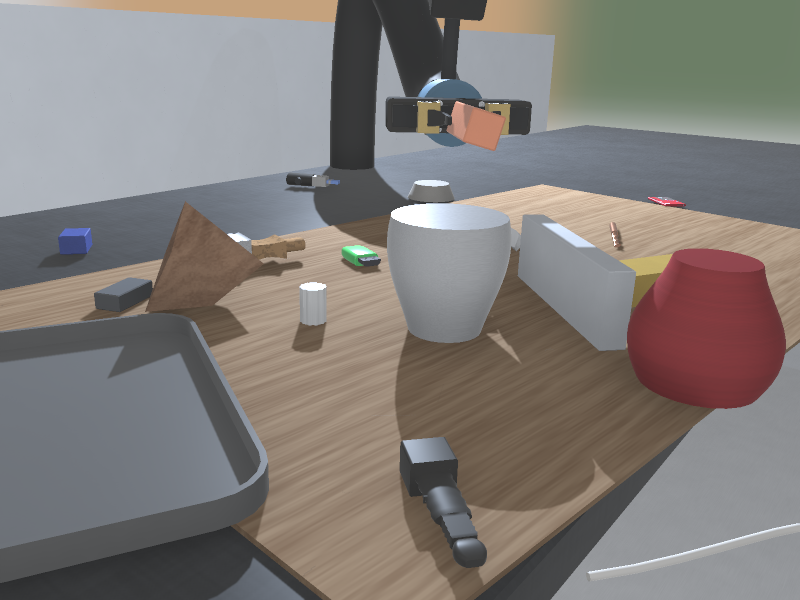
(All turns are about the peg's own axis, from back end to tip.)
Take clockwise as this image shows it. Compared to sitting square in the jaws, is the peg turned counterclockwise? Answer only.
No
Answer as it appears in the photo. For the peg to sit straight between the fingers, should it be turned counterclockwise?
Yes
